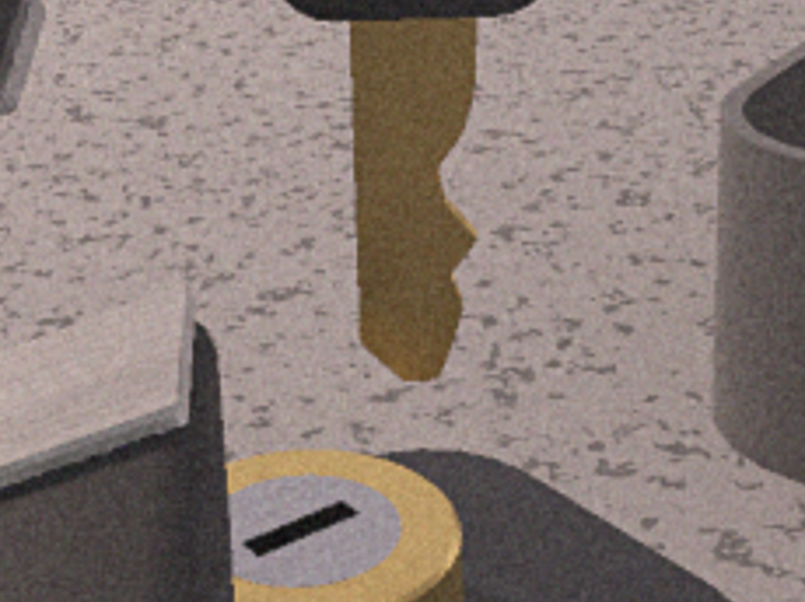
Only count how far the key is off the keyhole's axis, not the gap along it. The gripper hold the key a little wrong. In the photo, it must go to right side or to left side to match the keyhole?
Left side
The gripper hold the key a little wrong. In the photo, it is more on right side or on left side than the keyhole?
Right side
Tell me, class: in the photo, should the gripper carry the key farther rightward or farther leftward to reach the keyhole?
It should carry it farther leftward.
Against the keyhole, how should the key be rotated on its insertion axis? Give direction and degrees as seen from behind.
Anticlockwise 37°
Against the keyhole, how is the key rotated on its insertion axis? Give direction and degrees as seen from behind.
Clockwise 37°
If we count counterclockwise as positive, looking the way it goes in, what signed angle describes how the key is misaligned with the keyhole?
-37°
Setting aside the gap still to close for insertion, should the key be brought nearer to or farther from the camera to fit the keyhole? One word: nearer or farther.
nearer
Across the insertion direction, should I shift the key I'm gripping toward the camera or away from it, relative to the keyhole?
I should shift it toward the camera.
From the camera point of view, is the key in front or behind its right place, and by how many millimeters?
Behind, 4 mm
